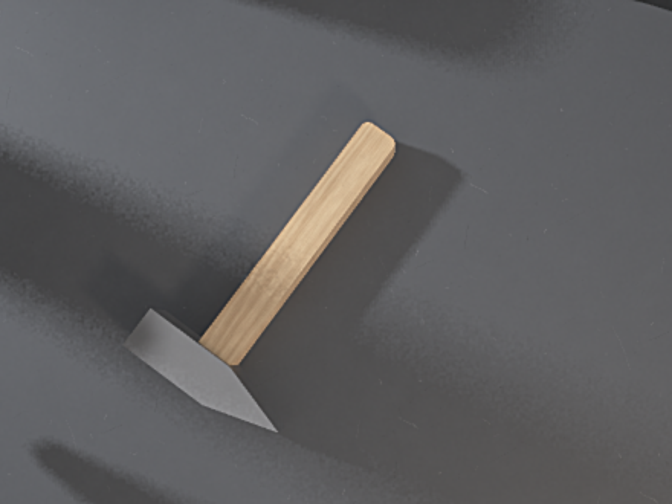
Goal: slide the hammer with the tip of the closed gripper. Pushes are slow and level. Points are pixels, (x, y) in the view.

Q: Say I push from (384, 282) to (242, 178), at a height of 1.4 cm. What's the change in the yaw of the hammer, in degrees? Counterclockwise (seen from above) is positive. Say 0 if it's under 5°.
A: 35
